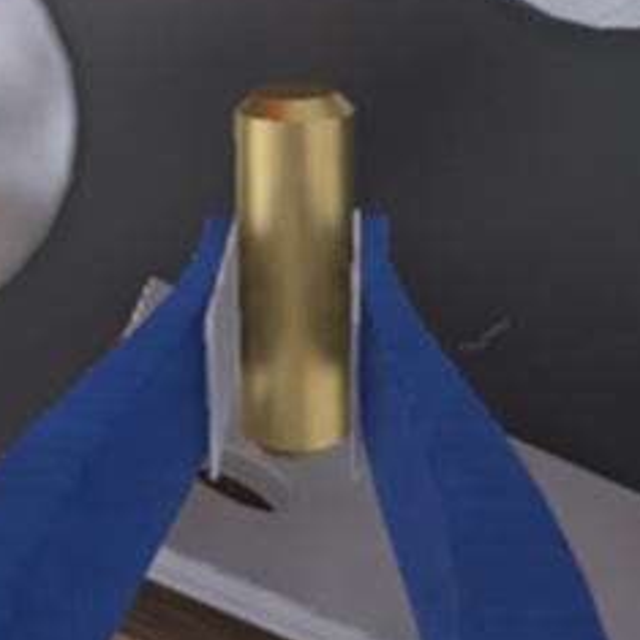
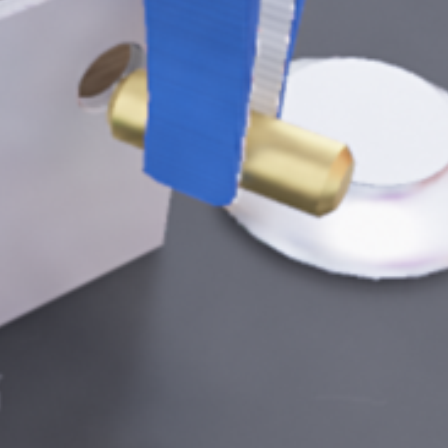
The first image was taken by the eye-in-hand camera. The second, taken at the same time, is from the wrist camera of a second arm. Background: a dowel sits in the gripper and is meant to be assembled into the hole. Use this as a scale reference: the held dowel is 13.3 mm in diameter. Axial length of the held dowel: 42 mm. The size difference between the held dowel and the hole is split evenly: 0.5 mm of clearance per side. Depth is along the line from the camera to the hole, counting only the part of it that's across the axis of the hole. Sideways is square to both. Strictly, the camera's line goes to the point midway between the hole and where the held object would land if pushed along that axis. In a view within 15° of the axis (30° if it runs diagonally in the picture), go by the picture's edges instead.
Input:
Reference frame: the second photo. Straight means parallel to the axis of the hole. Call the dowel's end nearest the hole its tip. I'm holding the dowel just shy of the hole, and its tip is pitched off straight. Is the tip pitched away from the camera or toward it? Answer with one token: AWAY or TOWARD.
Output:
TOWARD
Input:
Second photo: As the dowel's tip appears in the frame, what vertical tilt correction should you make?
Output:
Tip tilted up
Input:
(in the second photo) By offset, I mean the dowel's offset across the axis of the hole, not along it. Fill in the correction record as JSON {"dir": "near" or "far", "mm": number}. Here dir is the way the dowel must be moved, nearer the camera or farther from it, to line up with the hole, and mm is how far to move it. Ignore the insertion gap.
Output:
{"dir": "far", "mm": 4.5}
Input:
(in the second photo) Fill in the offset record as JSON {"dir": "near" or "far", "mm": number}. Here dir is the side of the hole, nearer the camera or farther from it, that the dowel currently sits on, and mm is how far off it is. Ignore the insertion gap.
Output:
{"dir": "near", "mm": 4.5}
